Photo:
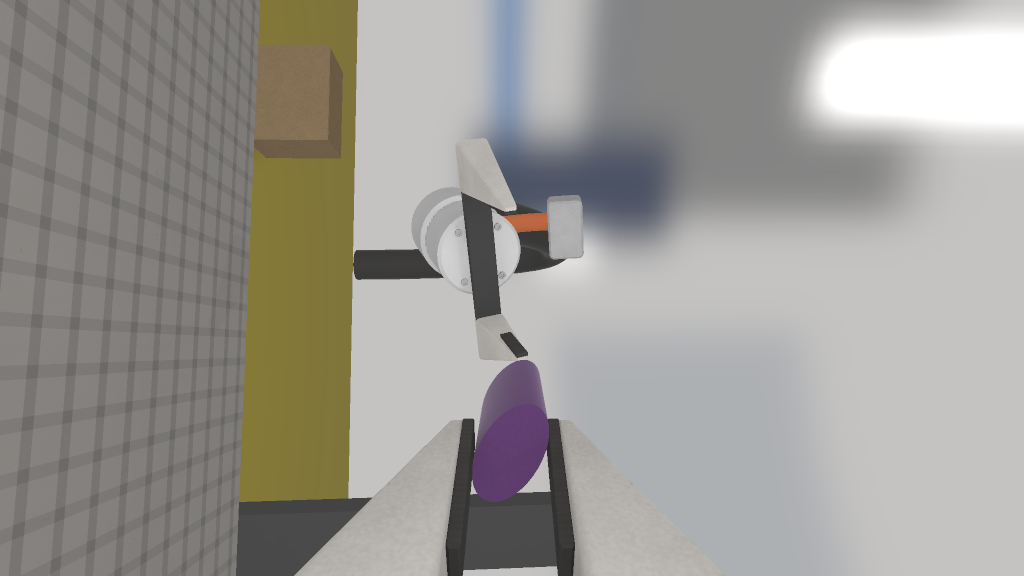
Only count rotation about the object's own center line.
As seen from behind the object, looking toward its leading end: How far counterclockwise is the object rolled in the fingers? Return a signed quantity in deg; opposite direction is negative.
-28
